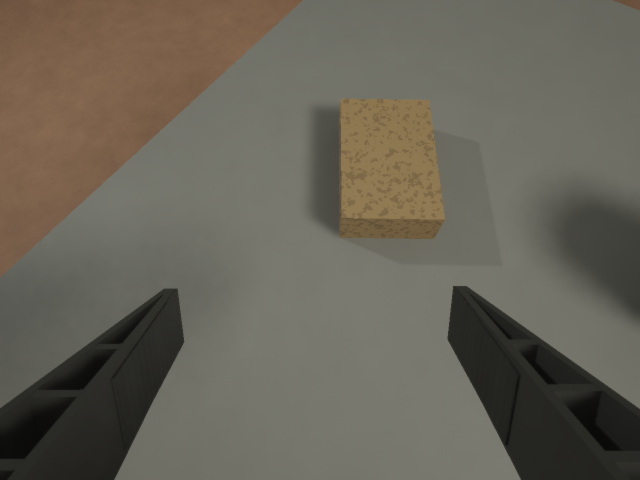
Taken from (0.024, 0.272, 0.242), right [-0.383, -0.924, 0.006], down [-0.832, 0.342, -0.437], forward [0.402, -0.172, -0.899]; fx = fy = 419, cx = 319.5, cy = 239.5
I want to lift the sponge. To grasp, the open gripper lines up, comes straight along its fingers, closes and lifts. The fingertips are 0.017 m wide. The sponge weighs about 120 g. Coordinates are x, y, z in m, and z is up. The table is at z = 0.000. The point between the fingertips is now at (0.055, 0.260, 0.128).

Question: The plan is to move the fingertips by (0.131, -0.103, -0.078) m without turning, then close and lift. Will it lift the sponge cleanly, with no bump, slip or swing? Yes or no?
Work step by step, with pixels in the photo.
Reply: Open fingertips: (330, 94) and (452, 94)
Their height above the table: 0.051 m
Way in: clear.
Between the pads: nothing. They close 0.026 m short of it.
Answer: No

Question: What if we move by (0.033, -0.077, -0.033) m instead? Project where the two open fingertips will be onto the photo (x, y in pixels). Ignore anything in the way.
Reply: (367, 196) and (547, 195)

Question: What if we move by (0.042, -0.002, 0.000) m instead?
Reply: (155, 193) and (390, 192)

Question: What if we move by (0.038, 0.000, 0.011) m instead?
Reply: (136, 185) and (394, 183)

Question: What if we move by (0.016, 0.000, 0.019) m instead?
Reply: (143, 238) and (439, 236)

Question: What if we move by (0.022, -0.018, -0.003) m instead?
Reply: (223, 232) and (461, 231)

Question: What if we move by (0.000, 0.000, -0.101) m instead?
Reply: (240, 371) and (391, 370)

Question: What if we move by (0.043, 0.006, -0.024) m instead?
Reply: (155, 233) and (358, 231)
